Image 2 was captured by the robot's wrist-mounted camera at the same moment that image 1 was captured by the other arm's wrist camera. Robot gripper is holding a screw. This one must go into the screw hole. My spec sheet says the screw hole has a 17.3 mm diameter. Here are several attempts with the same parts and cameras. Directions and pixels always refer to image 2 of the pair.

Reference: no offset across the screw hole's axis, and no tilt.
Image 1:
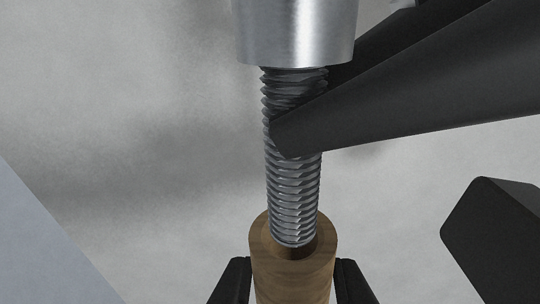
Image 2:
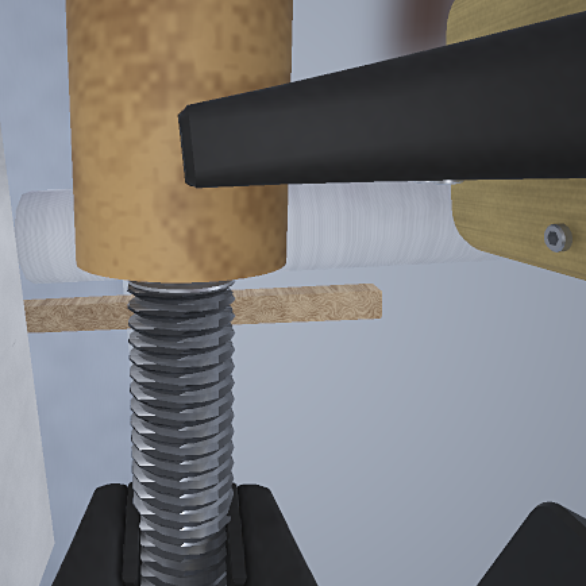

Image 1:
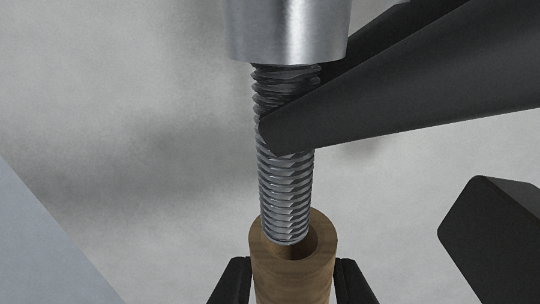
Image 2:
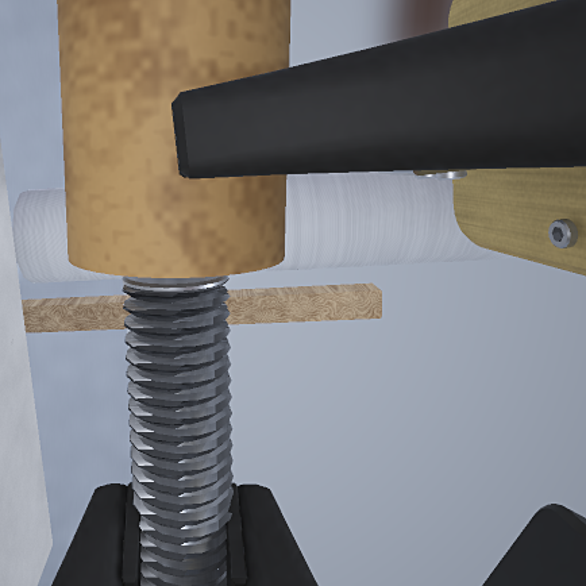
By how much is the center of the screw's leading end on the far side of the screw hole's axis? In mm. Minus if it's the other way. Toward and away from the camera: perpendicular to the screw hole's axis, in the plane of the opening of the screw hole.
2

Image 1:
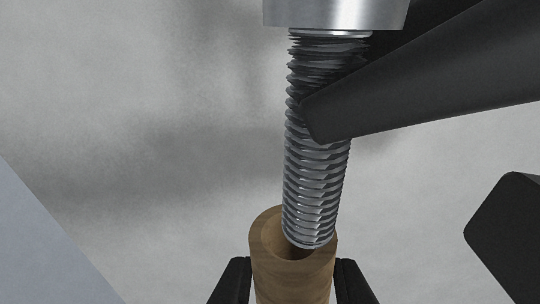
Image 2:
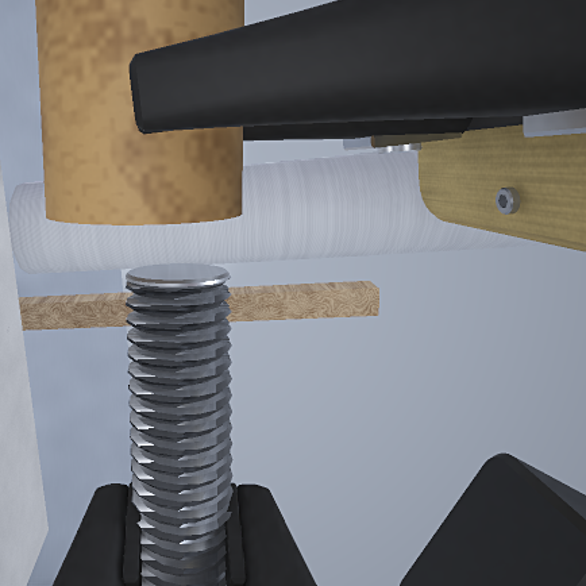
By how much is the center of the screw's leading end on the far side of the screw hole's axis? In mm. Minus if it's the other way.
-4

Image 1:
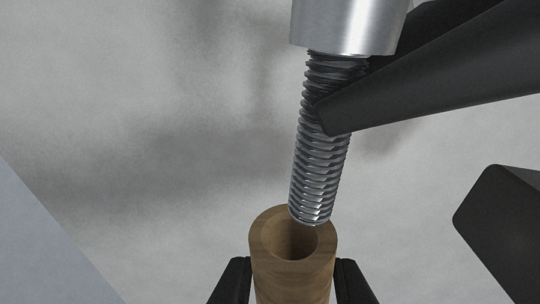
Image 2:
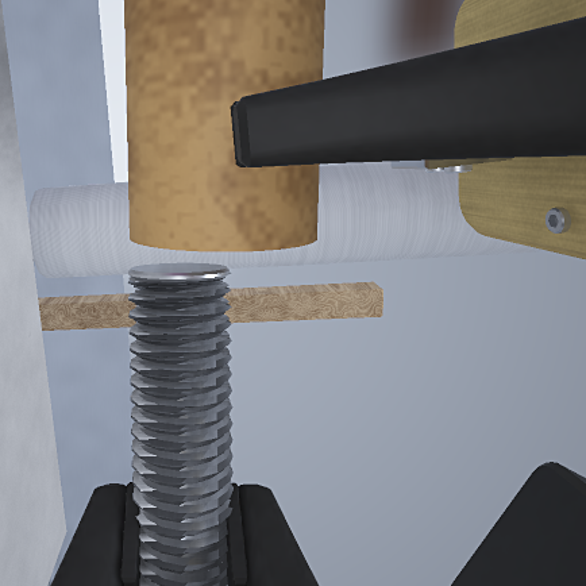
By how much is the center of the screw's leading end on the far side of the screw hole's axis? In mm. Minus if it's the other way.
-6

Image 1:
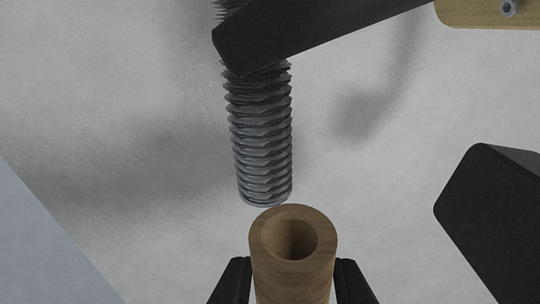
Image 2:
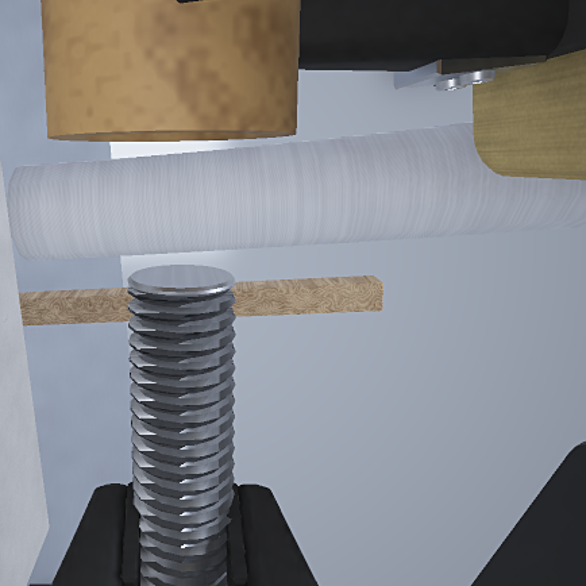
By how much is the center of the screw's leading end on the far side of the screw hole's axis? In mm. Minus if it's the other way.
8
